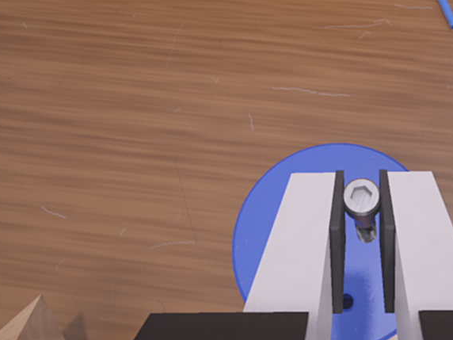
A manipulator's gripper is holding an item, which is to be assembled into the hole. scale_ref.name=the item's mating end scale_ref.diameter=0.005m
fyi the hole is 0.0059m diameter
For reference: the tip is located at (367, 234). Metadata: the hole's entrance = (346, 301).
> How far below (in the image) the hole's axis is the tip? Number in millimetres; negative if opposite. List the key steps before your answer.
Tip at (367, 234), hole at (346, 301)
Gap along the axis ≈ 73.7 mm
Pushed straight in, it lands at (365, 278)
Its miss has a component of 22.1 px up in the image
Scale that way ≈ 2.69 px/mm
Offset = 22.1 / 2.69 = 8.2 mm
=> -8.2
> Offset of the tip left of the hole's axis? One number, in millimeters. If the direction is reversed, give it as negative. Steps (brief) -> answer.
Tip at (367, 234), hole at (346, 301)
Gap along the axis ≈ 73.7 mm
Pushed straight in, it lands at (365, 278)
Its miss has a component of 19.9 px right
Scale that way ≈ 2.53 px/mm
Offset = 19.9 / 2.53 = 7.9 mm
=> -7.9
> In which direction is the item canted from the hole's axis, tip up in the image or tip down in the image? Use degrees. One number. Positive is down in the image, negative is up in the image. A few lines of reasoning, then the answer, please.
Tip at (367, 234)
20 mm back along its center line: (363, 208)
If it were straight, that would be at (367, 210)
The difference has a component of 2.6 px up in the image
At about 4.66 px/mm, that's 2.6 / 4.66 = 0.6 mm
Its upper end leans asin(0.6 / 20) = 2° that way, so its tip points down in the image
=> 2
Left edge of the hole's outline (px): (338, 301)
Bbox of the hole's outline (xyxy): [338, 293, 353, 309]
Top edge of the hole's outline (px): (346, 293)
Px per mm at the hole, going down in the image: 2.7
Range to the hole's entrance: 18.4 cm
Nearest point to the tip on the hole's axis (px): (334, 268)
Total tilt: 3 degrees
